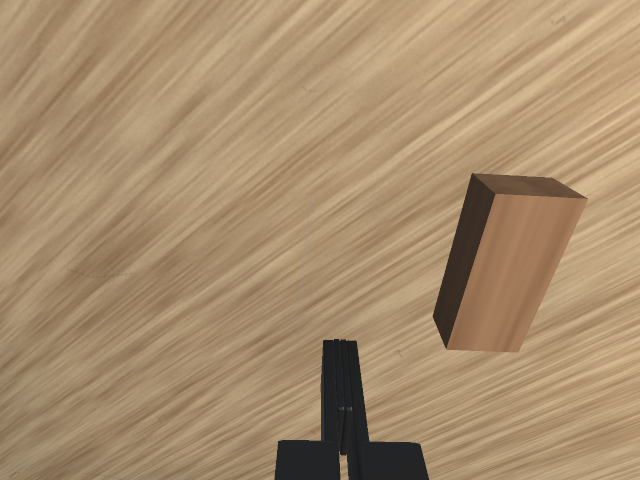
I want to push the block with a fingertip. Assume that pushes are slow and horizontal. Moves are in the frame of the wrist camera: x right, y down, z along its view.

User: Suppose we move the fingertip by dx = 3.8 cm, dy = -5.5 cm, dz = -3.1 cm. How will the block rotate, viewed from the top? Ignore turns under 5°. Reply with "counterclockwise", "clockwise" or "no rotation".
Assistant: clockwise
